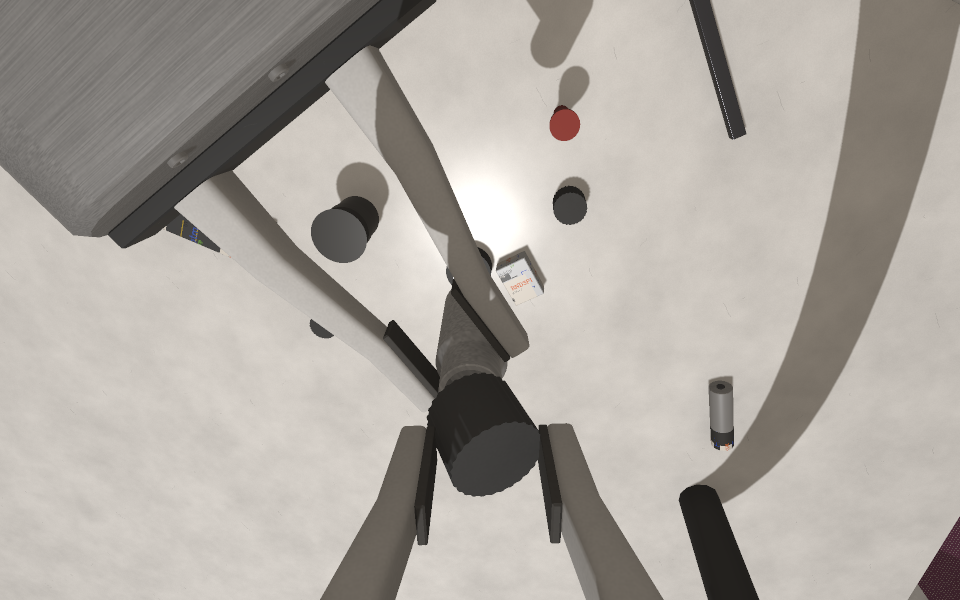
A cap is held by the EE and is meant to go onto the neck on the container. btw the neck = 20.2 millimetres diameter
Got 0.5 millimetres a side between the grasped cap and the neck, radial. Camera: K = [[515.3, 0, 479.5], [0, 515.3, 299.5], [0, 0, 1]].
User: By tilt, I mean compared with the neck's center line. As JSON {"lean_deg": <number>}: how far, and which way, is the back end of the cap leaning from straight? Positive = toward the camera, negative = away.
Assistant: {"lean_deg": -9}
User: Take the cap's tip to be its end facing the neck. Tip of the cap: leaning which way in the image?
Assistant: Left
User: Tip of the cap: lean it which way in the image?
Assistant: Right
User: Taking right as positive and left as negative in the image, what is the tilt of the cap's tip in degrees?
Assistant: -22°
